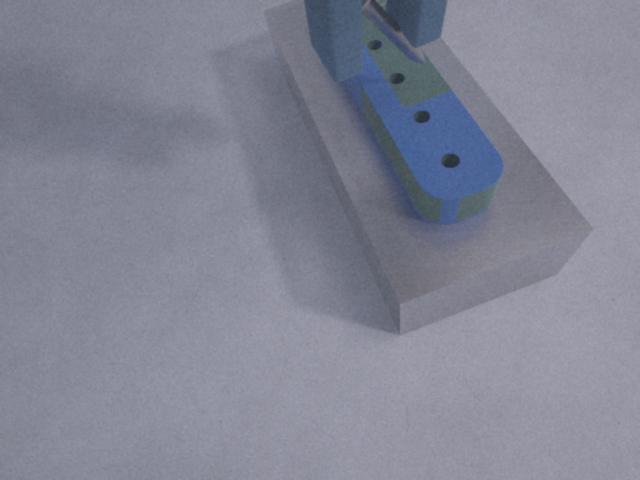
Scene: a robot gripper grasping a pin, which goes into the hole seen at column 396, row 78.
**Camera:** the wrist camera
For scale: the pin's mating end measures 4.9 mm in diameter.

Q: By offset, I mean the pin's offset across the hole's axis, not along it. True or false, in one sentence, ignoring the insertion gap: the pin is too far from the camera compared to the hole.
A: False, it is not too far from the camera.

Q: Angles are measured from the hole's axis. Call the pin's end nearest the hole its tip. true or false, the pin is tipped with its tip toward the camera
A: false

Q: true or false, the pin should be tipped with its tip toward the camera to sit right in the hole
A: true

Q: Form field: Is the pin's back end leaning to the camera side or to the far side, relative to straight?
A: The back end leans 19.3° to the camera side.

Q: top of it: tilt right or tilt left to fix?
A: right

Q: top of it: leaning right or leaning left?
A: left

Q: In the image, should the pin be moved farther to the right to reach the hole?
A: No
